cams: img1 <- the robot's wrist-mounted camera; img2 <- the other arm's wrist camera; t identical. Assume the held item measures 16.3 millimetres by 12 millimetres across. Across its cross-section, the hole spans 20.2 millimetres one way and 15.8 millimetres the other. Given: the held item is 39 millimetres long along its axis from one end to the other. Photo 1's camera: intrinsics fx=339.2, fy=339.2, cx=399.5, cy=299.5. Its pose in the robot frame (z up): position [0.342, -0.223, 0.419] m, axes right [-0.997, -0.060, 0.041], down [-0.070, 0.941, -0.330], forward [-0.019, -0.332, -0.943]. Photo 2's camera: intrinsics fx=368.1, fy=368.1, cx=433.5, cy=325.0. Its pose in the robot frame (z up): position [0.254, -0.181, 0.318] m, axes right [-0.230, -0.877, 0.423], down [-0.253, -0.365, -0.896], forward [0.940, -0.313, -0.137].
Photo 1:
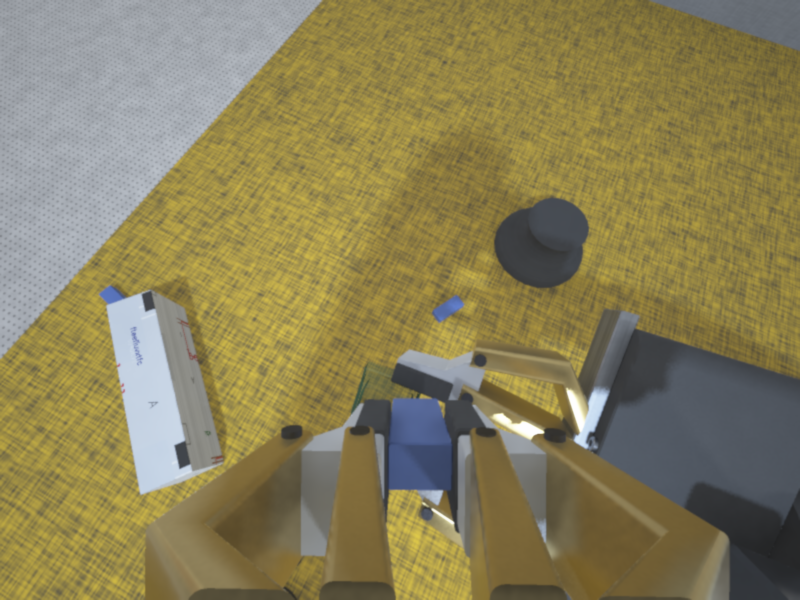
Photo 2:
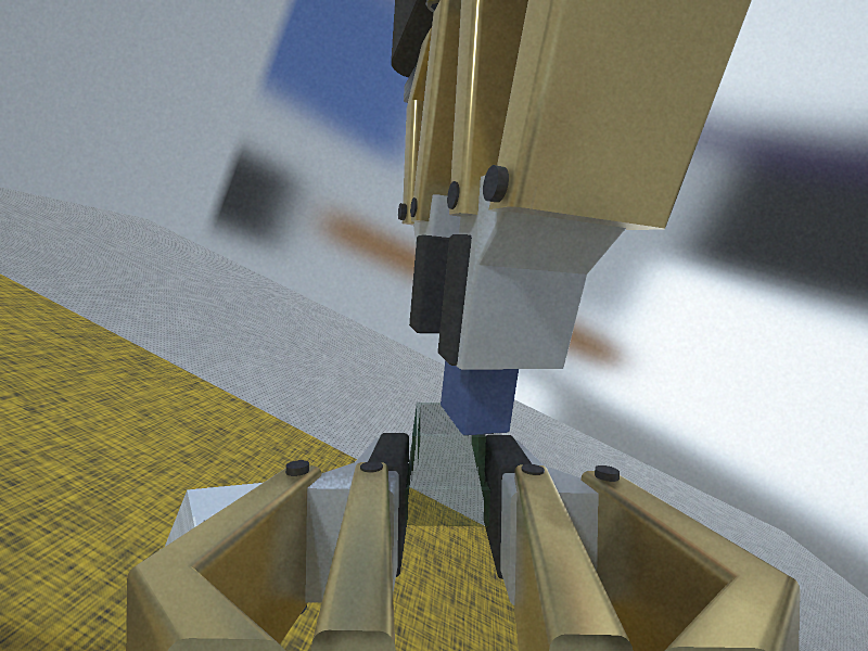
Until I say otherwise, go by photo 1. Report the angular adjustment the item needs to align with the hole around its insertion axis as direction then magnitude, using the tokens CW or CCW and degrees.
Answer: CW 17.5
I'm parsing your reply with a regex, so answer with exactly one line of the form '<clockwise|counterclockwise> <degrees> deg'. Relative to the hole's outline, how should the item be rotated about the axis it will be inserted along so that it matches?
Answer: clockwise 17.5 deg
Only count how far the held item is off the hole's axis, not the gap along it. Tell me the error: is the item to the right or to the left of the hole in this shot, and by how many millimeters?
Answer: To the right, 12 millimeters
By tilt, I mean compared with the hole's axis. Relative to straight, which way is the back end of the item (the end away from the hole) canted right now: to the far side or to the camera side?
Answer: Camera side
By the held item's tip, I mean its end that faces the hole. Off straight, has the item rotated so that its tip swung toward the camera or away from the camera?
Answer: Away from the camera
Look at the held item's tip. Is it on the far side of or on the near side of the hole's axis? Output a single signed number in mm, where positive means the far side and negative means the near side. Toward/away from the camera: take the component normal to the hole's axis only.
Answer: -4
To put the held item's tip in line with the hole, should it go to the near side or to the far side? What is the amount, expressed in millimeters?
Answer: 4 mm to the far side
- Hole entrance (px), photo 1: (382, 413)
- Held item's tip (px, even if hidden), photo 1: (415, 414)
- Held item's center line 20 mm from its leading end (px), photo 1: (417, 436)
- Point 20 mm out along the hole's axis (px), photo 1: (374, 437)
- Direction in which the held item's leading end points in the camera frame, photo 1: [0.01, 0.00, 1.00]
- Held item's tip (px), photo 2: (472, 418)
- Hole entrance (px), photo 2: (447, 417)
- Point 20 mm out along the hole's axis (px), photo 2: (449, 347)
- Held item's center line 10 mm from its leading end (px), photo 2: (477, 379)
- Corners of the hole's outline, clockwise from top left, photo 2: (420, 403), (472, 404), (480, 434), (417, 433)
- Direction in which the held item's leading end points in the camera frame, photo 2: [-0.10, 0.97, 0.20]
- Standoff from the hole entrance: 5 mm
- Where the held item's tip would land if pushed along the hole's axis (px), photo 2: (472, 437)
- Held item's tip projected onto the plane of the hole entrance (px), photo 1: (415, 409)
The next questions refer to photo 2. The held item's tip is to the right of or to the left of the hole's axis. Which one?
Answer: Right
